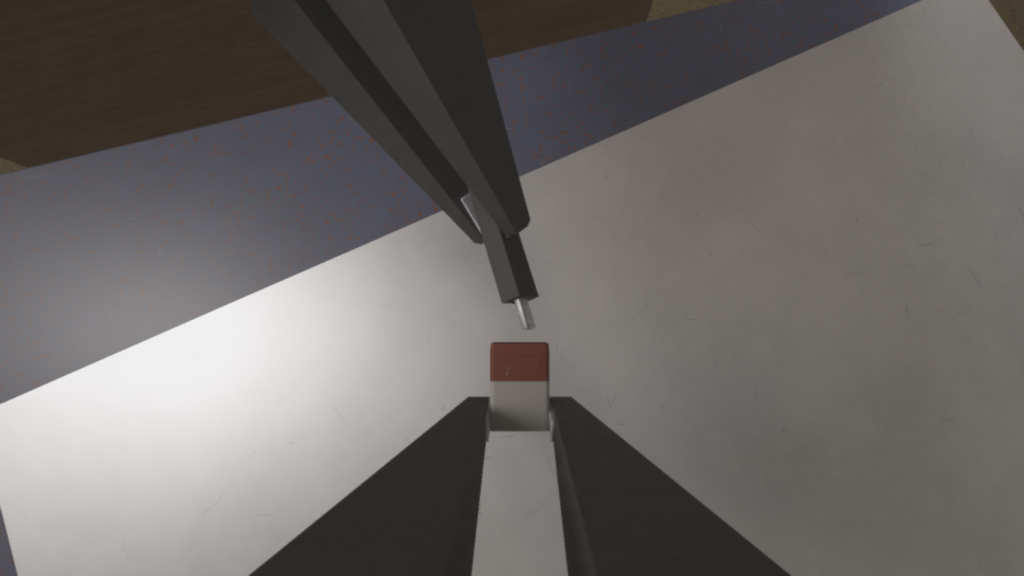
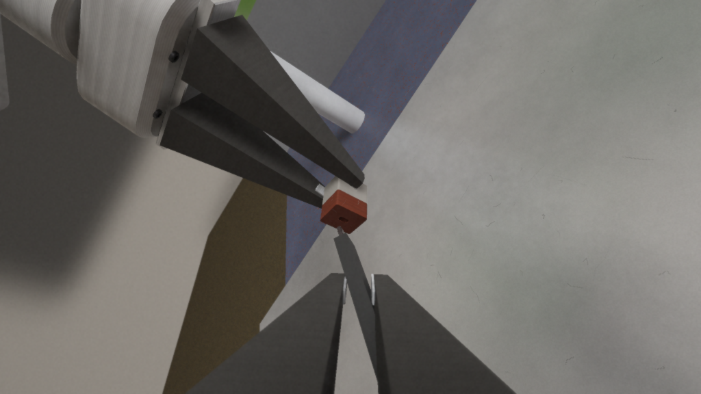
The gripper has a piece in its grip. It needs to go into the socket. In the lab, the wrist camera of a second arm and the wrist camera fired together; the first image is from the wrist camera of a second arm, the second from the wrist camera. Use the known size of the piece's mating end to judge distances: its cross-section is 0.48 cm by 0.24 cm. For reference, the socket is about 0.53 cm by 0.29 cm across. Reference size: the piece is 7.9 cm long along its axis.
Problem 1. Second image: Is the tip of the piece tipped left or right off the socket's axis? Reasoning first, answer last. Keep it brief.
Tip at [339, 229]
50 mm back along its center line: [368, 314]
If it were straight, that would be at [332, 327]
The difference has a component of 35.1 px right
At about 2.5 px/mm, that's 35.1 / 2.5 = 14.0 mm
Its rear end leans asin(14.0 / 50) = 16° that way, so its tip points left
=> left

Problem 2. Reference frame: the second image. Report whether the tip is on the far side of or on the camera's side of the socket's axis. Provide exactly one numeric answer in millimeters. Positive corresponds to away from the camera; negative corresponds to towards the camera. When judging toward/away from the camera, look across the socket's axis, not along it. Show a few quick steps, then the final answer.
The second image: tip at [339, 229], socket at [343, 219]
The first image: tip at [529, 328], socket at [519, 343]
Let g be the gap along the axis, d the offset away from the second image's camera, and s the offset to the right in the second image
s ≈ -1.5 mm
In the second image it looks 4.9 mm out along the axis: 0.77 g + 0.63 d = 4.9
In the first image it looks 3.0 mm across the axis (right is positive): 0.86 d - 0.51 s = 3.0
Solving: g = 4.2 mm, d = 2.6 mm
=> 2.6

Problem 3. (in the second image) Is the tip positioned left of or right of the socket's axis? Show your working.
Tip at [339, 229], socket at [343, 219]
Gap along the axis ≈ 4.2 mm
Pushed straight in, it lands at [340, 222]
Its miss has a component of 2.8 px left
Scale that way ≈ 1.92 px/mm
Offset = 2.8 / 1.92 = 1.5 mm
=> left

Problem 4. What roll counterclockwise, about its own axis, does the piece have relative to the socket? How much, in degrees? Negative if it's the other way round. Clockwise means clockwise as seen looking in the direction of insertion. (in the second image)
-33

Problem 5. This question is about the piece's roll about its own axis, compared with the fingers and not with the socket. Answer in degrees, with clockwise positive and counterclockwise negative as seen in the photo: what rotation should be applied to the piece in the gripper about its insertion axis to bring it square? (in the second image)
+23°

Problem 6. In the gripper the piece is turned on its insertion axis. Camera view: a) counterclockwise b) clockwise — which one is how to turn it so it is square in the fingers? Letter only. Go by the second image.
b

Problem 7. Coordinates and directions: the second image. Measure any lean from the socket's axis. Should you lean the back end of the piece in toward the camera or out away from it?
away

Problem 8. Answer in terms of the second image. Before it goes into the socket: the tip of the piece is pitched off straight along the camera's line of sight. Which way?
Away from the lens

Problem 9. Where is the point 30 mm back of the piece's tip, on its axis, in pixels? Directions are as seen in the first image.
[502, 239]

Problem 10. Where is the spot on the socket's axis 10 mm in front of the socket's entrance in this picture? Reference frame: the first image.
[519, 309]

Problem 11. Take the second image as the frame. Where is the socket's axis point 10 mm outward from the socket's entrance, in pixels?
[342, 235]

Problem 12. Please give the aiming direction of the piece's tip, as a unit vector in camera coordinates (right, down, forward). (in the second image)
[-0.27, -0.59, 0.76]

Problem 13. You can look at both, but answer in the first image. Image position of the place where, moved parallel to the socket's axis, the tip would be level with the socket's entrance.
[529, 343]

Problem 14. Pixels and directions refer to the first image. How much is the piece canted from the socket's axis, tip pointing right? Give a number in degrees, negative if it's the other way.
17

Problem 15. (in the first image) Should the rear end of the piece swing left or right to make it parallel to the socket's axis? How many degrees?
right, 17°
